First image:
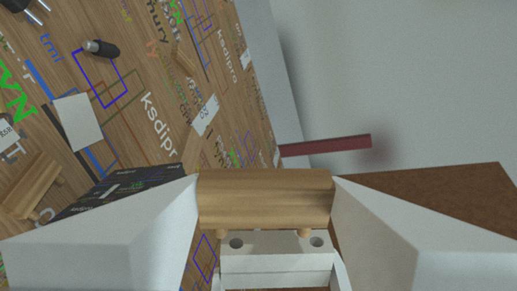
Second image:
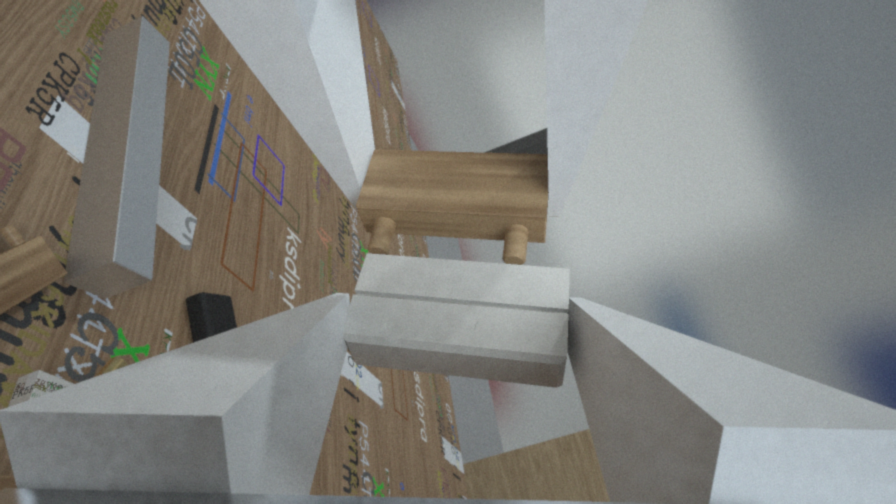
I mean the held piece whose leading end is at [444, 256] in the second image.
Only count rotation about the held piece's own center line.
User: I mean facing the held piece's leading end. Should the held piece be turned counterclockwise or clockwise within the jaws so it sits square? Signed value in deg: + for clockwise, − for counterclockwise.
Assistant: -3
